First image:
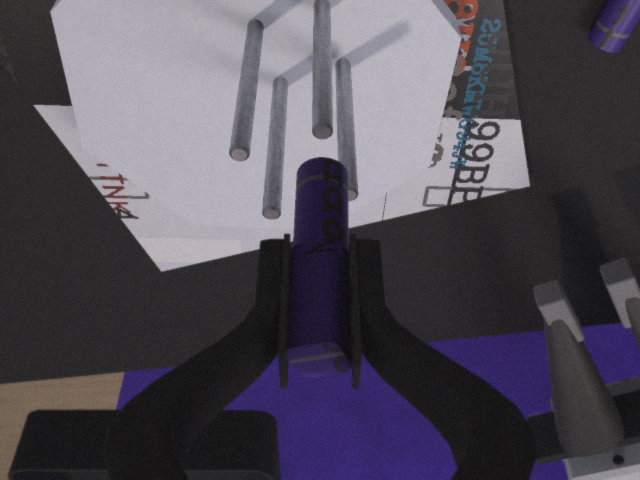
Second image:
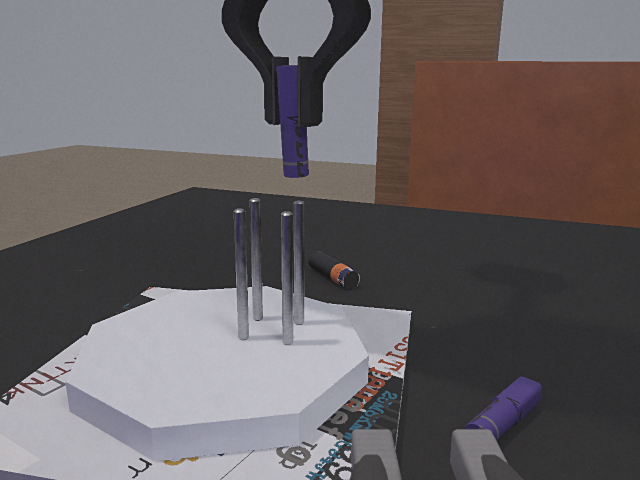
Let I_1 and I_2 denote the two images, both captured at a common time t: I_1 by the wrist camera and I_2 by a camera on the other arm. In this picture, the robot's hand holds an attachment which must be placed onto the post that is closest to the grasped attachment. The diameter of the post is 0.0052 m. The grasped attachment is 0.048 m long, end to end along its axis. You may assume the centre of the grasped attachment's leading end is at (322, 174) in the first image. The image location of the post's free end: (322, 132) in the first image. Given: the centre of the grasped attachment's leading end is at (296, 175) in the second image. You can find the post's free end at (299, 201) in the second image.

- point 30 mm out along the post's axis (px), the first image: (322, 220)
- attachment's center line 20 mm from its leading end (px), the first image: (321, 241)
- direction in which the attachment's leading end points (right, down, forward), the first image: [0.02, -0.77, 0.64]
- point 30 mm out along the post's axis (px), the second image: (298, 137)
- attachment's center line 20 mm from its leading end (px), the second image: (293, 131)
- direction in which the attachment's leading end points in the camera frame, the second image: [0.04, 0.94, 0.34]
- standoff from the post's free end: 13 mm
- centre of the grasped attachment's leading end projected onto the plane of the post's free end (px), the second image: (296, 202)
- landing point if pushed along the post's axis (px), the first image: (322, 139)
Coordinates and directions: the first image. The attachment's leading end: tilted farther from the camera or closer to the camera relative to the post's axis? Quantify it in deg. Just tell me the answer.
4° closer
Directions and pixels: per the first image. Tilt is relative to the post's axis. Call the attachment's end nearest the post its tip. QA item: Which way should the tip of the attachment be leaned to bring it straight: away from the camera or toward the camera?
The tip should be leaned 4° away from the camera.
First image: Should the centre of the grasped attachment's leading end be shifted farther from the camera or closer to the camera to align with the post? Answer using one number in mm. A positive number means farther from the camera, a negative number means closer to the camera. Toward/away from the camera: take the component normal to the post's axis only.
-2
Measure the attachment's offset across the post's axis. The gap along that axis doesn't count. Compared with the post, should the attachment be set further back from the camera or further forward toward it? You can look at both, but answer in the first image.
Further forward
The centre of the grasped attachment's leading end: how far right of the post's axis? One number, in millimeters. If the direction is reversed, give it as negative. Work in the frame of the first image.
0
